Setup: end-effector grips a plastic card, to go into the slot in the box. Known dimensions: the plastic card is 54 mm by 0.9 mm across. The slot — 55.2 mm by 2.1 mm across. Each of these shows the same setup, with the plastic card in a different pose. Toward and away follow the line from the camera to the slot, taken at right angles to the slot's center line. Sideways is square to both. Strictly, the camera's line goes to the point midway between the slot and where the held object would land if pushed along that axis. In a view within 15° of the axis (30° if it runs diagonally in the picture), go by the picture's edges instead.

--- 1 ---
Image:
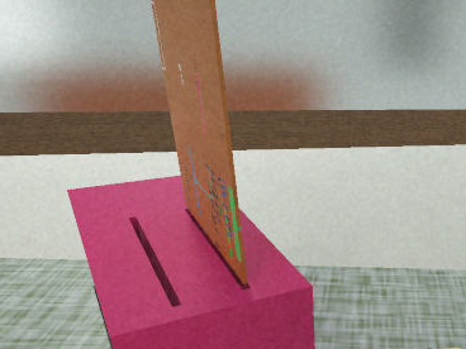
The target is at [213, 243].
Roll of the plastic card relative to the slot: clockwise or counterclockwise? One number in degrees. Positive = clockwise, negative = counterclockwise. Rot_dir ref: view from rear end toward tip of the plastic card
0
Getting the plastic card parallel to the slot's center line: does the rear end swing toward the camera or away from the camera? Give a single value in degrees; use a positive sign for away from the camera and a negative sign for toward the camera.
0
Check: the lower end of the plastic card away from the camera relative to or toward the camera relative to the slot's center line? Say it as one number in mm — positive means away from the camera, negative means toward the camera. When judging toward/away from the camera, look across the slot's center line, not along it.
0.0
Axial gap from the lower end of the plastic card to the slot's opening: 1.0 mm

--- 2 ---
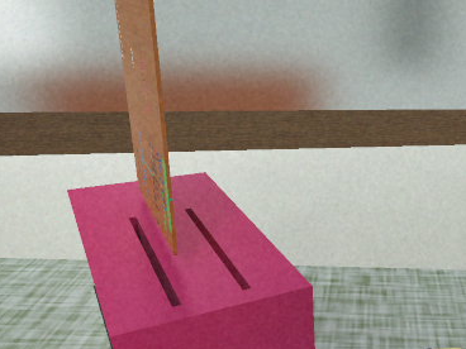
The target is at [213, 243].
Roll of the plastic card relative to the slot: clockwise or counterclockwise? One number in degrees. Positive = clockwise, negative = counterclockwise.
+1
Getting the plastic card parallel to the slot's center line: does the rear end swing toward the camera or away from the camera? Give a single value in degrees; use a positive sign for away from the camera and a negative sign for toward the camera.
-2
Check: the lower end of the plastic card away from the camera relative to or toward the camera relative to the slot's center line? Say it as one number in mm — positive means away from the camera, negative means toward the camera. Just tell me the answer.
+16.0
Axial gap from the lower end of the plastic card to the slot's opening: 2.5 mm

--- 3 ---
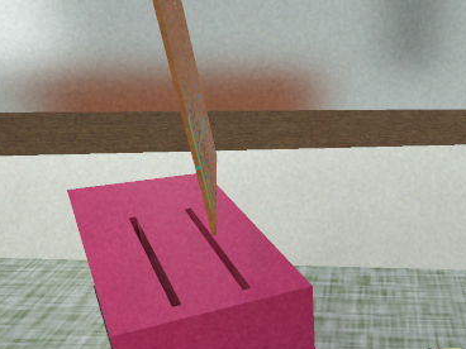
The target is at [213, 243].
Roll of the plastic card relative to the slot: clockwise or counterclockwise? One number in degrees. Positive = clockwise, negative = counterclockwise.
+16
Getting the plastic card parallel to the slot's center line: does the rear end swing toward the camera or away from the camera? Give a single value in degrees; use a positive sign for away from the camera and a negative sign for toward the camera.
0
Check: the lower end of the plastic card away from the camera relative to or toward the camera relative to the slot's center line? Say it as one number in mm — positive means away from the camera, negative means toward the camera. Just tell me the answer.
-6.5
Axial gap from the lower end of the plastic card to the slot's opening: 17.5 mm

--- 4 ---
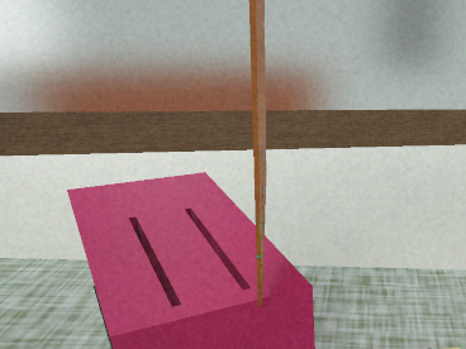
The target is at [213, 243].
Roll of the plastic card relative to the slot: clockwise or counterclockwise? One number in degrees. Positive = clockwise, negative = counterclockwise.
+22
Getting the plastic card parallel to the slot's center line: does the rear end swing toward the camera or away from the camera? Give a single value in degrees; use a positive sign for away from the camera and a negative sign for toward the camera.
+12
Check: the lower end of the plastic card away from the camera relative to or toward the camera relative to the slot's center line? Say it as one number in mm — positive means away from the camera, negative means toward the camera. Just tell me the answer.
-9.7
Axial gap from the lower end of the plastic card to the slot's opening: 5.8 mm

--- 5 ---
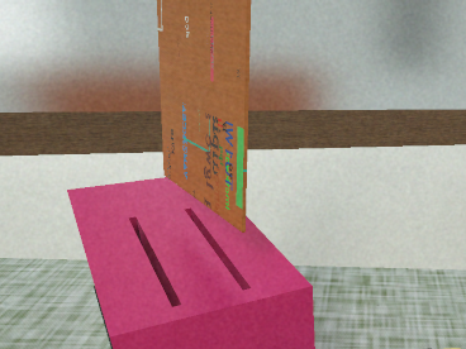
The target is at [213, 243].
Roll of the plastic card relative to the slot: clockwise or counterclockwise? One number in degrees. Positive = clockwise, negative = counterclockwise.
-6
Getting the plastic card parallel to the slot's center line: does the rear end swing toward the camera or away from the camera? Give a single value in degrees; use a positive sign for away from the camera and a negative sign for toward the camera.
-5
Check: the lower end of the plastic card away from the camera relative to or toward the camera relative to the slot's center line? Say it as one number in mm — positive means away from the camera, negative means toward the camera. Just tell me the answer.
+3.4
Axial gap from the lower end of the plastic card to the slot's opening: 11.2 mm

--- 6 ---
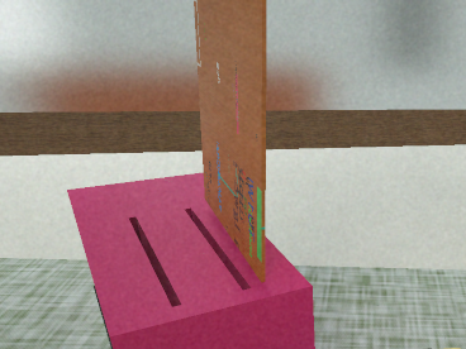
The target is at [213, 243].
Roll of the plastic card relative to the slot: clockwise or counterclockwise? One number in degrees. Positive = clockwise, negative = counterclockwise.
+2
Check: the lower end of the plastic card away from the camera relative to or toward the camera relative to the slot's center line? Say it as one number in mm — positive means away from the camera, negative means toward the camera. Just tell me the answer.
+1.4
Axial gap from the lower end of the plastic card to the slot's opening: 1.1 mm
